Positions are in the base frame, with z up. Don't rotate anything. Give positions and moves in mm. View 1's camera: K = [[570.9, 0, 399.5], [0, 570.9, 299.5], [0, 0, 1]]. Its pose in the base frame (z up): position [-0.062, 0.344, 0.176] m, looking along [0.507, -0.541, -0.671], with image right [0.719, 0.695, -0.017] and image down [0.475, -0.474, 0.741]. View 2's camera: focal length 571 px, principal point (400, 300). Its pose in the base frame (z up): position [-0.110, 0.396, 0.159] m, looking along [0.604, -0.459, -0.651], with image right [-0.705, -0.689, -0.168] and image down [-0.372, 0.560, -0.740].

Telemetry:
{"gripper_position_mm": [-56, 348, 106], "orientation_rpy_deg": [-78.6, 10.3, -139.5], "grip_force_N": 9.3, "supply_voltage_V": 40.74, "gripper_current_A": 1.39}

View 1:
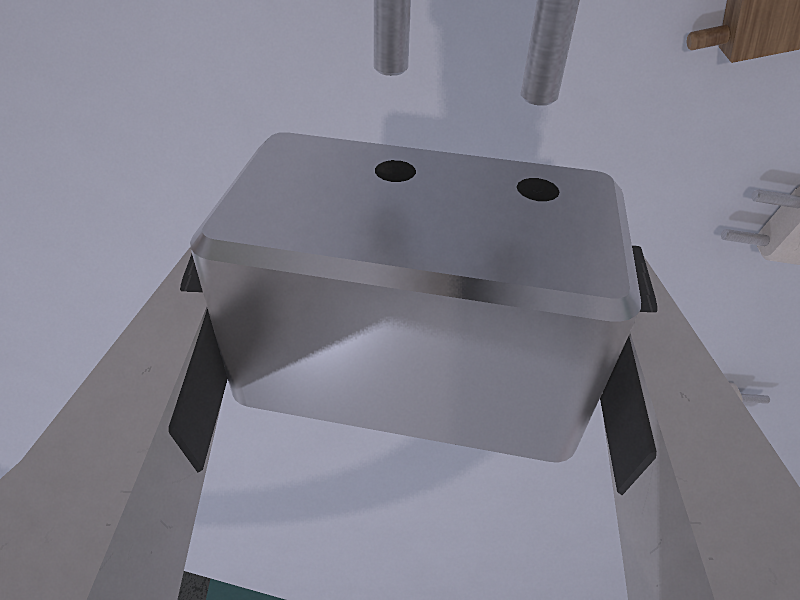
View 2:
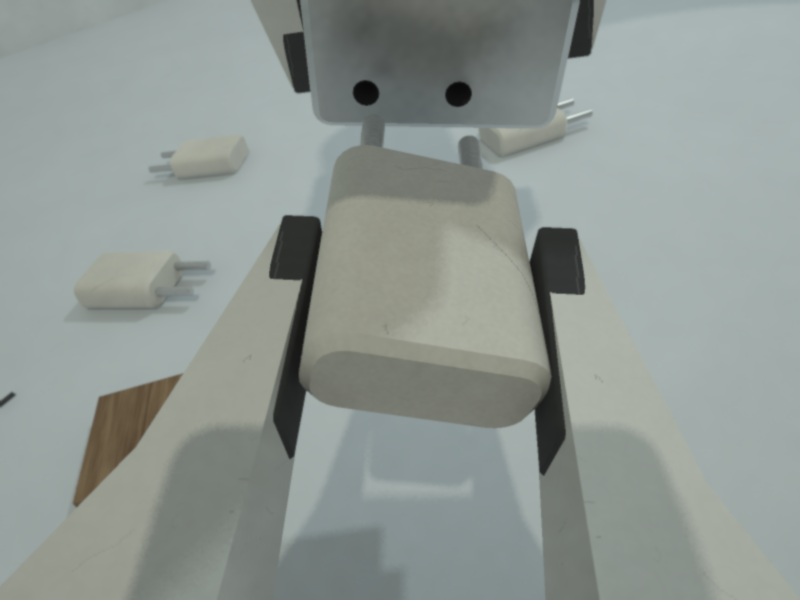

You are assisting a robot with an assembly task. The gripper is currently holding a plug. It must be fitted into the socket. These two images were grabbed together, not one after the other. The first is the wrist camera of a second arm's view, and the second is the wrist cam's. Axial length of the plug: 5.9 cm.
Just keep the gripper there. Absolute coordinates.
[-56, 348, 106]
